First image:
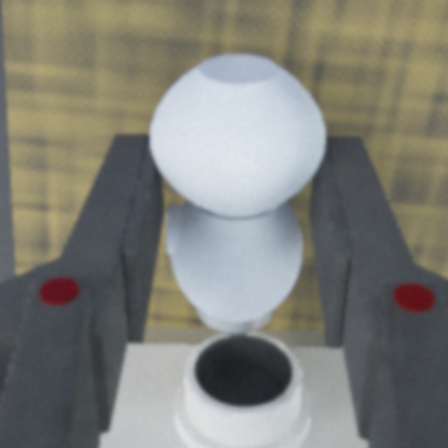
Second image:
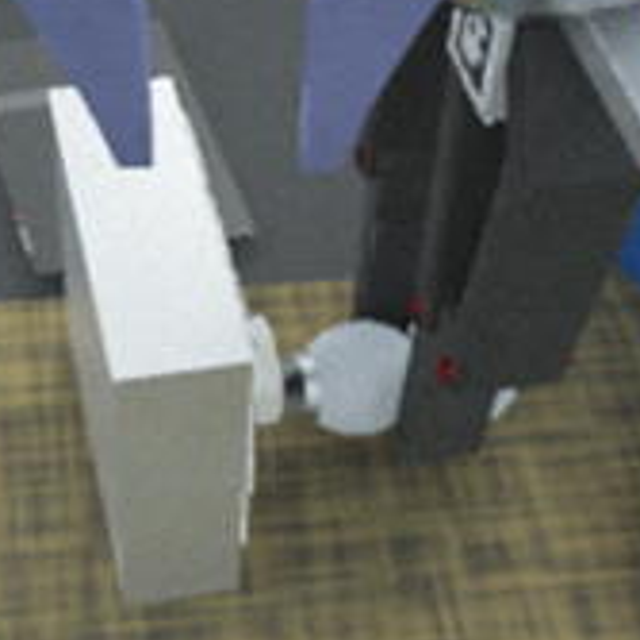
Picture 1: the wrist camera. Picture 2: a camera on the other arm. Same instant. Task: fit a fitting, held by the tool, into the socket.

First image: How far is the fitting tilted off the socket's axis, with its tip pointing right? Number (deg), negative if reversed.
0

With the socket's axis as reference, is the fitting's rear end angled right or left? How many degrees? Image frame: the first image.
0 degrees

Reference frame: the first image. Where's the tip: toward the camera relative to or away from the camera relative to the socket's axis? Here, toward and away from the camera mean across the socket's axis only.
Away
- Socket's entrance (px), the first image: (243, 369)
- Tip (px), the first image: (235, 322)
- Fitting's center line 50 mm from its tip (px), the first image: (238, 72)
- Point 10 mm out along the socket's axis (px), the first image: (244, 326)
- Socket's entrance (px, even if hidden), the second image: (269, 368)
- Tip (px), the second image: (279, 390)
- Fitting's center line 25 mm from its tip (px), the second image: (396, 373)
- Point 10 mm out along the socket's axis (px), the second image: (318, 362)
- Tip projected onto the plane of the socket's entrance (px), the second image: (265, 392)
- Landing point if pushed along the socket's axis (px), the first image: (235, 334)
